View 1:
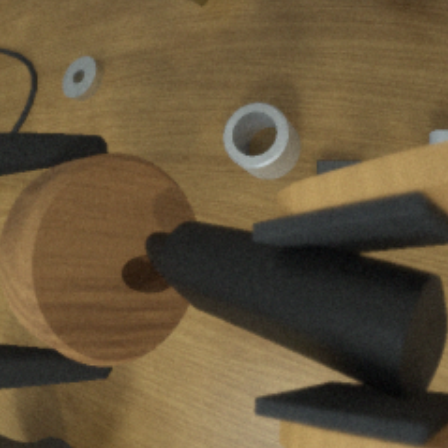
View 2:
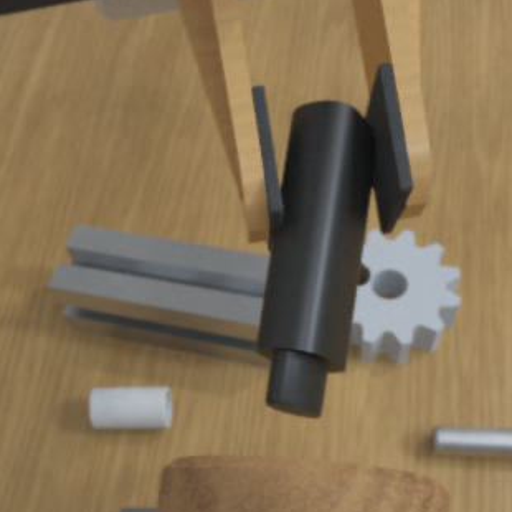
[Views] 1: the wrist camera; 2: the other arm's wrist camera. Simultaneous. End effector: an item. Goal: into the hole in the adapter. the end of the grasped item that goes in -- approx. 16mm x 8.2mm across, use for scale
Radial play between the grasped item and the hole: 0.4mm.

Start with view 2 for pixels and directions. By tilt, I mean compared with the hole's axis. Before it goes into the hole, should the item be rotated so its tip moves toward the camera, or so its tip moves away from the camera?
It should be rotated so its tip moves toward the camera.
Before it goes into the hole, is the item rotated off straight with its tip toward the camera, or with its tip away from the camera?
It's rotated with its tip away from the camera.
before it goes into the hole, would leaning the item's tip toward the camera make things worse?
no
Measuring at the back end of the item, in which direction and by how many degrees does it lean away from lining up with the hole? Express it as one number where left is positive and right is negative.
-4°
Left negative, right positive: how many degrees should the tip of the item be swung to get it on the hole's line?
4°
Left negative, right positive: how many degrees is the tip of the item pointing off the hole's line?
-4°
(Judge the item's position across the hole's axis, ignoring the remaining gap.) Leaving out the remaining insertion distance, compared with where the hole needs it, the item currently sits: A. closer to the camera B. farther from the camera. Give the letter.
A
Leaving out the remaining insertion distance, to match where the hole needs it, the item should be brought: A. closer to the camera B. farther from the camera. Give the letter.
B
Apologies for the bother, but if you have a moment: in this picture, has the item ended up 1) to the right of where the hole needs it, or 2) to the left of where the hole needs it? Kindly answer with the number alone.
2
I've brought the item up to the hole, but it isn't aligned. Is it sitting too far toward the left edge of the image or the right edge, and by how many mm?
The left edge, 4.3 mm
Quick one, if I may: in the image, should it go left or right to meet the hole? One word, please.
right
